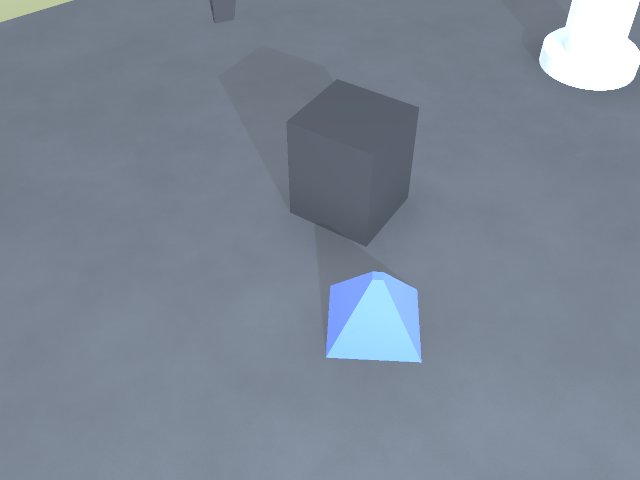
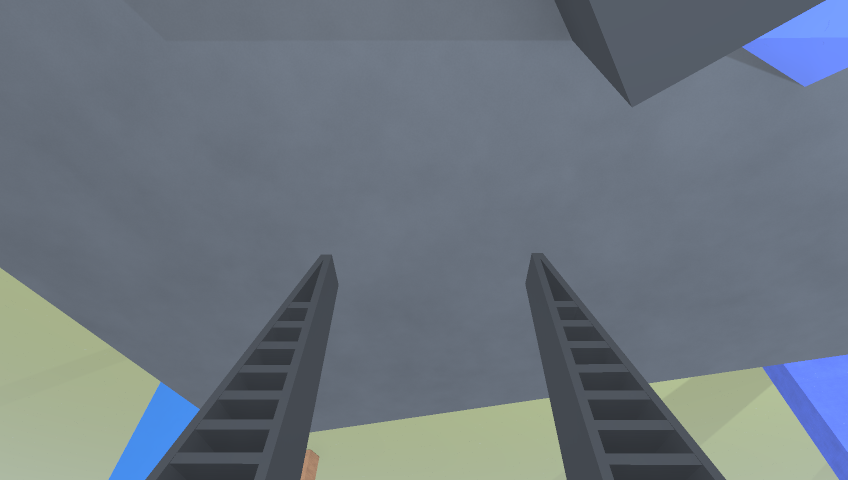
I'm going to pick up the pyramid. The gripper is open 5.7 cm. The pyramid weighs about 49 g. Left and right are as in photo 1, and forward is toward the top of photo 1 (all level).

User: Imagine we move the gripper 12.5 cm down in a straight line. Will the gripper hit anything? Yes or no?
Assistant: No
